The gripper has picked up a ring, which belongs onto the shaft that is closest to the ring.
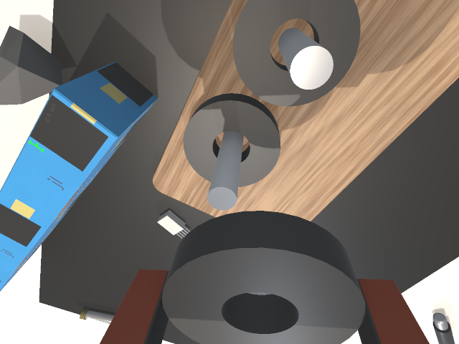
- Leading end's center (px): (259, 275)
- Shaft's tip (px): (222, 198)
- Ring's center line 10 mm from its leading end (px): (259, 307)
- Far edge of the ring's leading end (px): (251, 320)
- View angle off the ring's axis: 55°
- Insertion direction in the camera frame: [0.09, -0.55, 0.83]
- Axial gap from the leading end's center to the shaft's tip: 31 mm
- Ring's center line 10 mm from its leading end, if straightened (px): (259, 307)
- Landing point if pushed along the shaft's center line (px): (259, 206)
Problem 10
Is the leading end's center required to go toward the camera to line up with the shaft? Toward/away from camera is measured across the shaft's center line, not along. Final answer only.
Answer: Yes
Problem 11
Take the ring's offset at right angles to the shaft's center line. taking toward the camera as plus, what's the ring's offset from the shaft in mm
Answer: -2 mm
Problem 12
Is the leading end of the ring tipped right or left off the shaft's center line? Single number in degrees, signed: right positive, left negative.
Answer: 0
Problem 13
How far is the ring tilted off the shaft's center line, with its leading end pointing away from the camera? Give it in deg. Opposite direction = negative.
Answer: 0
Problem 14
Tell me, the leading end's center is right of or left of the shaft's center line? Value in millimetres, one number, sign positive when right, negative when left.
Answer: 15
